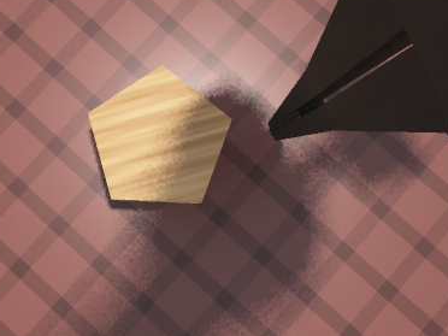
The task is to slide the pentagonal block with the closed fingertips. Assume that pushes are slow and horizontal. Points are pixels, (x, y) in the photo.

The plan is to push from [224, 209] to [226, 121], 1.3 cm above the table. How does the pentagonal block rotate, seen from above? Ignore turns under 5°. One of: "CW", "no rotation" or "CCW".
CCW
